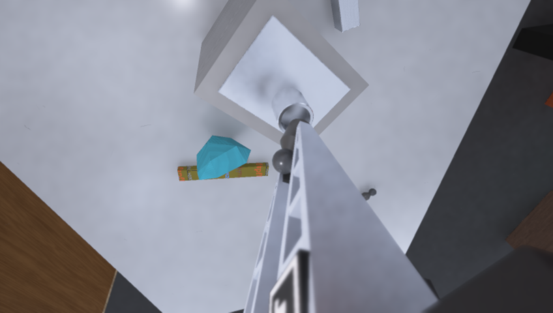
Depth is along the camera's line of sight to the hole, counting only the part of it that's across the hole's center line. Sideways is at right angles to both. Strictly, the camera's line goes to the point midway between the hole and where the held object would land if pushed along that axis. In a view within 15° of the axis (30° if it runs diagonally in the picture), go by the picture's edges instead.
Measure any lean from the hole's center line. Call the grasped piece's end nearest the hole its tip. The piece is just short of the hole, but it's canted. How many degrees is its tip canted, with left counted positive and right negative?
-33.6°

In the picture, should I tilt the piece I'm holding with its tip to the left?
Yes

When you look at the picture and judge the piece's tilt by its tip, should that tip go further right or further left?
The tip should go further left.

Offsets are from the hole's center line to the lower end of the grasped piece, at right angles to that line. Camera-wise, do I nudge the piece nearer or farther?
nearer

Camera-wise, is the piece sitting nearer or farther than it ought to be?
farther

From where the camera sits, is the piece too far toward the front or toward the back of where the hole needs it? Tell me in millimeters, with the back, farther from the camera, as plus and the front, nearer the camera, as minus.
+2.6 mm
